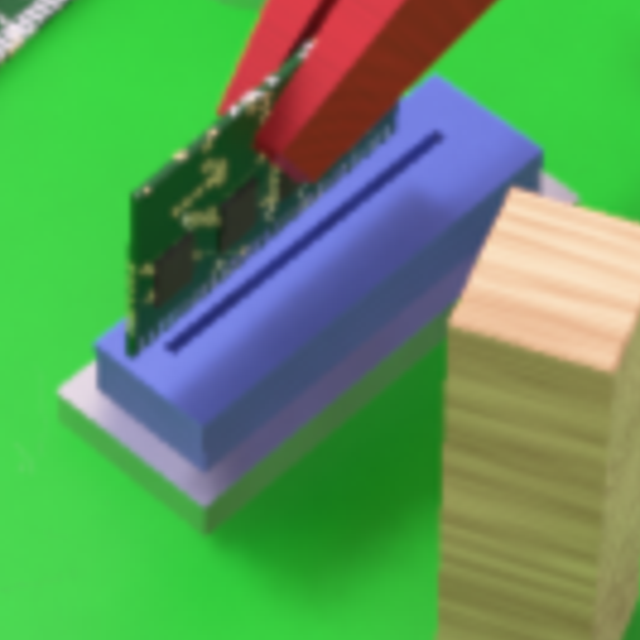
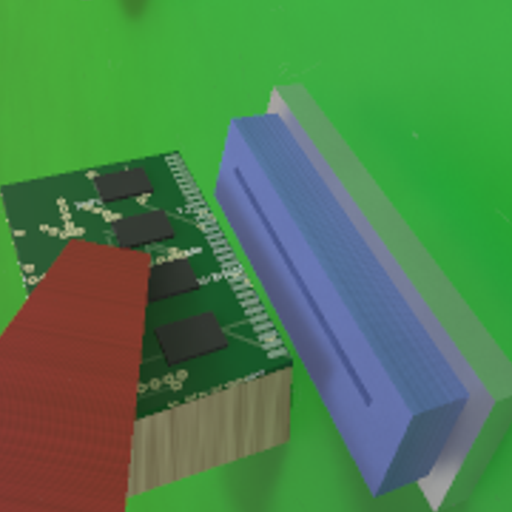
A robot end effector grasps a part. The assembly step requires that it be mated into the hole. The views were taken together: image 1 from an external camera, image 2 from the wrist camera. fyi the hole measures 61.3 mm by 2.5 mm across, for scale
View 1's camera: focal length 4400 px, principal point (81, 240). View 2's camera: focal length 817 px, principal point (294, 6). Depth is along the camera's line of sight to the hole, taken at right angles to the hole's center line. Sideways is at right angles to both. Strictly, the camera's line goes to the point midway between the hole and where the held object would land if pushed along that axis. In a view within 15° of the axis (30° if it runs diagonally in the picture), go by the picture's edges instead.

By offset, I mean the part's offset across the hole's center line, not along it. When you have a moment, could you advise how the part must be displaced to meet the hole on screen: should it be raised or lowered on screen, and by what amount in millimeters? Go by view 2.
Lowered, 7.8 mm

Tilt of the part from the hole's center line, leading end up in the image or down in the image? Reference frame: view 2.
Up

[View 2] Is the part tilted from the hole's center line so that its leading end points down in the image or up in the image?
Up

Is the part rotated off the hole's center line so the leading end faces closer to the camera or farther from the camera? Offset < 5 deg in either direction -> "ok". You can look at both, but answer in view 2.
ok

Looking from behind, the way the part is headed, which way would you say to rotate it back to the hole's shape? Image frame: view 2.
Clockwise.

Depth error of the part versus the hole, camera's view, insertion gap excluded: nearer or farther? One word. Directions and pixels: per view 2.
farther

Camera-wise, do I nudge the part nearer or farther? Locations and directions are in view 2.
nearer

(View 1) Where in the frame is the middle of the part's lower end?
(263, 242)

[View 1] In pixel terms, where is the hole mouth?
(307, 239)

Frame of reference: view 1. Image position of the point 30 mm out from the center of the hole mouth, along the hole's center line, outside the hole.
(307, 112)

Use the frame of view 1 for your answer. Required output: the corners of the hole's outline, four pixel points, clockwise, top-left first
(163, 345), (434, 129), (446, 137), (174, 354)

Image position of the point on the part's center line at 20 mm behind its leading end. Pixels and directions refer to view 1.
(269, 161)

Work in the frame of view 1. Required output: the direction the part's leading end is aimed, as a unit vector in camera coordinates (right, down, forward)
[-0.01, 0.60, 0.80]

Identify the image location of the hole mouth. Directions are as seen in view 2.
(293, 270)

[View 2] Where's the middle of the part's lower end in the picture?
(228, 243)

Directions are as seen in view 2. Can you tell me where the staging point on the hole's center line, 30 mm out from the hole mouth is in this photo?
(150, 303)

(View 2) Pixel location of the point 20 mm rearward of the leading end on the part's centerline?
(133, 268)

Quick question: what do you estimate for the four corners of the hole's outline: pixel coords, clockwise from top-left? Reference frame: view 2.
(236, 165), (371, 399), (367, 407), (234, 173)

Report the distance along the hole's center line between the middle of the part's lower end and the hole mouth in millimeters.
9.7 mm

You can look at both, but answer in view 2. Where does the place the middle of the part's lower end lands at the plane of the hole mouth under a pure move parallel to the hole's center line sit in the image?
(270, 235)

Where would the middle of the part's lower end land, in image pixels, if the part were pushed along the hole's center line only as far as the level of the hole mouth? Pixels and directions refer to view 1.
(263, 282)
